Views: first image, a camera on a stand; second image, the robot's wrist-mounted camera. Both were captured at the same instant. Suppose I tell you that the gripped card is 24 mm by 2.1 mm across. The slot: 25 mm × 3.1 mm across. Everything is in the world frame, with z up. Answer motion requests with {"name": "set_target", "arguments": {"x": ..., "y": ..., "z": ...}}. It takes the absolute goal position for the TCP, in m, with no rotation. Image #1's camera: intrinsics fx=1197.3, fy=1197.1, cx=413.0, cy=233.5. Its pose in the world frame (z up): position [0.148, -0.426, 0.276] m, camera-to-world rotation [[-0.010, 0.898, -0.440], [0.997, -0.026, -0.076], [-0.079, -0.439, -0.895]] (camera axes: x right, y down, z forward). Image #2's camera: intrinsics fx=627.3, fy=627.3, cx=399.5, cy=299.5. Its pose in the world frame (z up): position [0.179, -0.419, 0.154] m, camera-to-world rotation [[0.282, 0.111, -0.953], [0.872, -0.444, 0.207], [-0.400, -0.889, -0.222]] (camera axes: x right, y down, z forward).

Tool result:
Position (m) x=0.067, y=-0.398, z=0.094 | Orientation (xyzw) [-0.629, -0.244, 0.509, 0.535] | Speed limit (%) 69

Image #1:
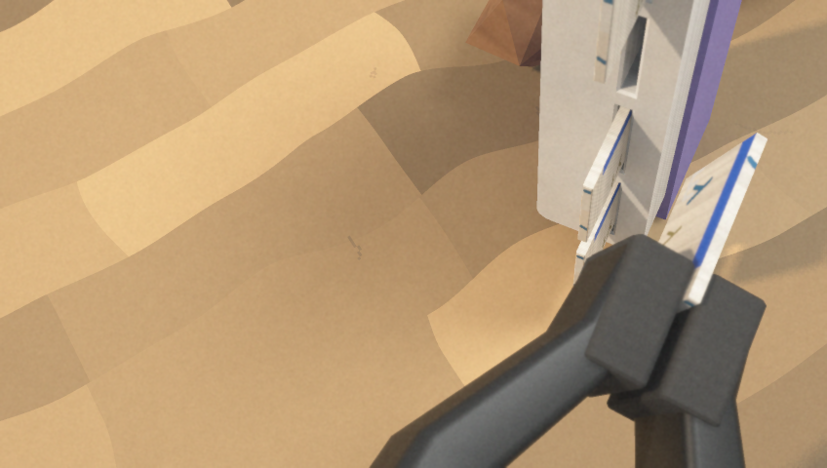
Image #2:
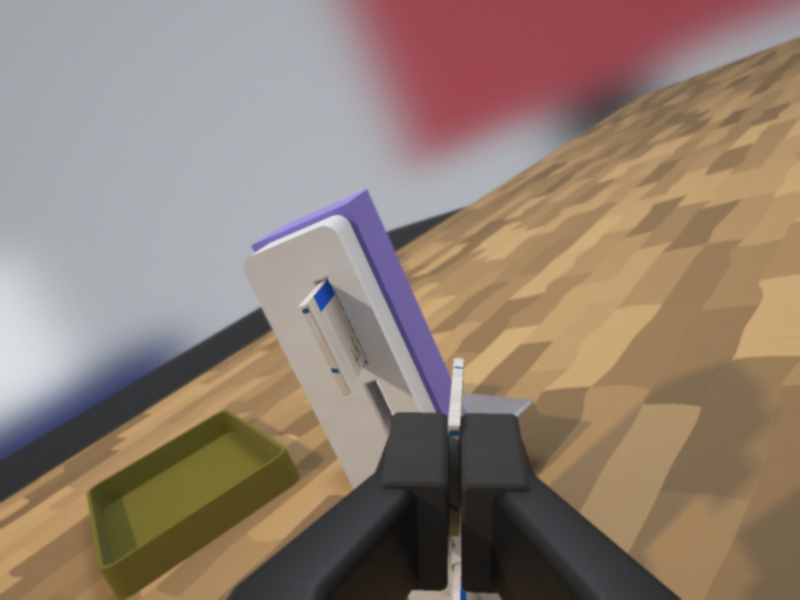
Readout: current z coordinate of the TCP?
0.094

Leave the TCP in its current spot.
{"name": "set_target", "arguments": {"x": 0.067, "y": -0.398, "z": 0.094}}
